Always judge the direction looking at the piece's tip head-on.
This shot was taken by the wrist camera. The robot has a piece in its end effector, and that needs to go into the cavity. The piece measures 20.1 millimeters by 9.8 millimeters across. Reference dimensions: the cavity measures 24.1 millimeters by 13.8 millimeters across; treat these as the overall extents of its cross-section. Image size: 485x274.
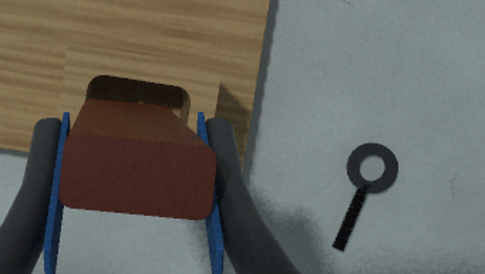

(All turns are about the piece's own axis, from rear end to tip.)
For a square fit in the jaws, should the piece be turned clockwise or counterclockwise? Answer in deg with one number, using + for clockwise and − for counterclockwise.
6
